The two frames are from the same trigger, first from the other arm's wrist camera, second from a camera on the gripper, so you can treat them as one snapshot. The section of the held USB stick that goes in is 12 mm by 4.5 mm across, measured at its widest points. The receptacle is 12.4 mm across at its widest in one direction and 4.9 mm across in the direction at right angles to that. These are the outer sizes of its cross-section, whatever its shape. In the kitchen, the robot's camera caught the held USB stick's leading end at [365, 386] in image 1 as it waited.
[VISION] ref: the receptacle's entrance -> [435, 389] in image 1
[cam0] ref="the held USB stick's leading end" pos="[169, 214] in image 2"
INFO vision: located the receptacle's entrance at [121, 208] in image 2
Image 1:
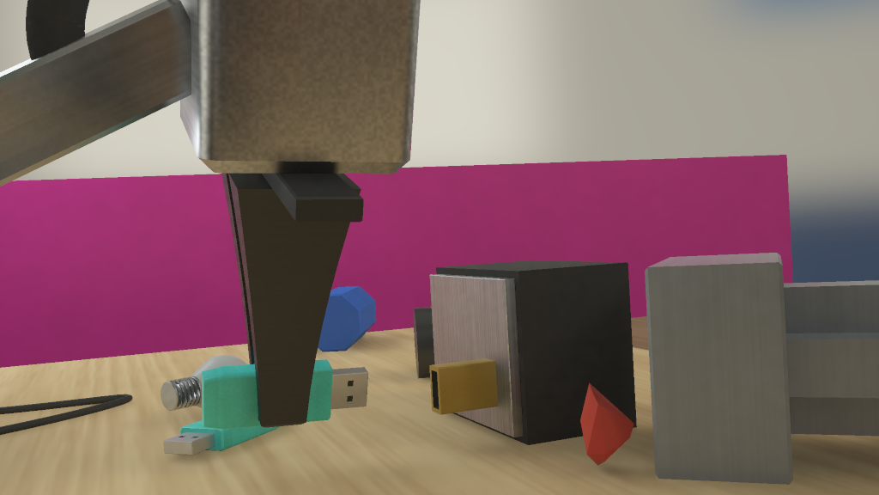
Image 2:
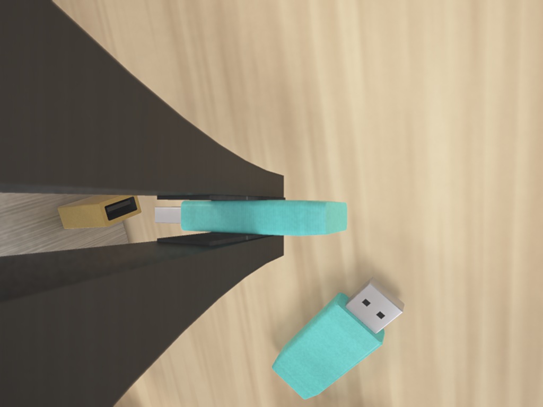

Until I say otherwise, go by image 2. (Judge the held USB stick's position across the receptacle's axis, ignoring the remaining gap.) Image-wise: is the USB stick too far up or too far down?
Too far down

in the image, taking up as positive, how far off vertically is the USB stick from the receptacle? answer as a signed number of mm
-3 mm

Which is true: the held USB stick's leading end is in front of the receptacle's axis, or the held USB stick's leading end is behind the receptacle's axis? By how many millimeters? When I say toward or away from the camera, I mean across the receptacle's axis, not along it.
in front, 3 mm

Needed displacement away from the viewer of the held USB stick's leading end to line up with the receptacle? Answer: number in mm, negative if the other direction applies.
3

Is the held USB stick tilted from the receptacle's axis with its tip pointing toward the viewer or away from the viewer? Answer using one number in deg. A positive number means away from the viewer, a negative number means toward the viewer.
1

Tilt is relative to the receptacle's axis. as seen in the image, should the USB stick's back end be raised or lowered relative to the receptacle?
it should be raised.

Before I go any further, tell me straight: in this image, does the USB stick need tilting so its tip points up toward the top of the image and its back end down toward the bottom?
No

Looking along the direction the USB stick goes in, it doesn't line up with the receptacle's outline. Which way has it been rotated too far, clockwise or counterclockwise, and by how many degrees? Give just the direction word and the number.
clockwise 16

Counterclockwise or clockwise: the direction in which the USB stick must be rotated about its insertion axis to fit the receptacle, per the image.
counterclockwise
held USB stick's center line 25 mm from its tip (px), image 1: [288, 392]
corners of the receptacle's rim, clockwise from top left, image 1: [431, 369], [437, 371], [439, 409], [433, 407]
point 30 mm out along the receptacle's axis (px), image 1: [347, 401]
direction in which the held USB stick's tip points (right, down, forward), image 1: [0.94, -0.02, 0.33]
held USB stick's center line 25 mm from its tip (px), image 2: [241, 215]
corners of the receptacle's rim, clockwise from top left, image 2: [104, 206], [133, 196], [137, 209], [108, 221]
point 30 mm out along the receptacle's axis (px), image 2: [193, 202]
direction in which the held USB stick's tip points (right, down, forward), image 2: [-0.88, 0.00, 0.47]
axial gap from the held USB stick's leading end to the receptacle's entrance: 23 mm
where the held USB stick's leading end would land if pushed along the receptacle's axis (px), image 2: [115, 217]
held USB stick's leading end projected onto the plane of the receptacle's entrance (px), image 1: [432, 378]
